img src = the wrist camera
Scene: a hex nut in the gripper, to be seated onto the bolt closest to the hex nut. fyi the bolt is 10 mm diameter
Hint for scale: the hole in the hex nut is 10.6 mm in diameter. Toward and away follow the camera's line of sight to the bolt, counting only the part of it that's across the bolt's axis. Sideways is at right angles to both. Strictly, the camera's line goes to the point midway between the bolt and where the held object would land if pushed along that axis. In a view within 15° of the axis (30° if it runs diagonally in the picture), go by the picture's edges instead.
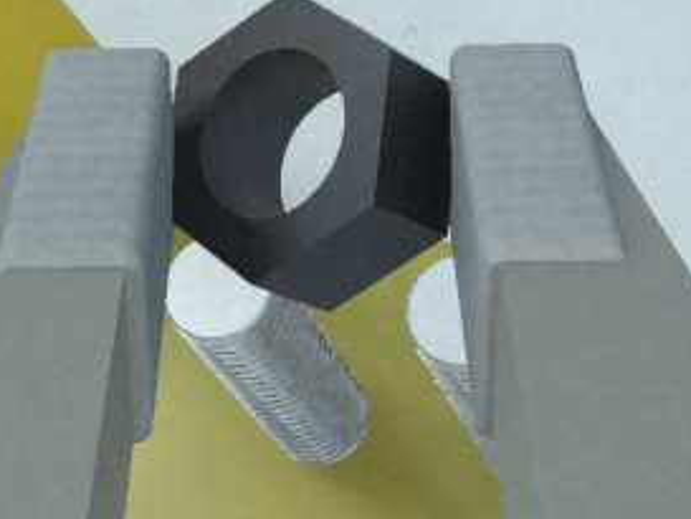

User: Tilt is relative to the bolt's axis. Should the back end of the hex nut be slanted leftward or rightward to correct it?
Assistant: It should be slanted rightward.
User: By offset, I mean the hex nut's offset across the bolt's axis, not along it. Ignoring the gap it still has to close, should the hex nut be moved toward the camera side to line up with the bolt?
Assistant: No
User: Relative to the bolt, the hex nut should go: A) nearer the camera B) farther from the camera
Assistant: B
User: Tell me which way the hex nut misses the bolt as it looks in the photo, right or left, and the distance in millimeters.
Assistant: Left, 2.5 millimeters
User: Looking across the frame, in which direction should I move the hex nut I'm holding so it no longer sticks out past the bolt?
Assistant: To the right.
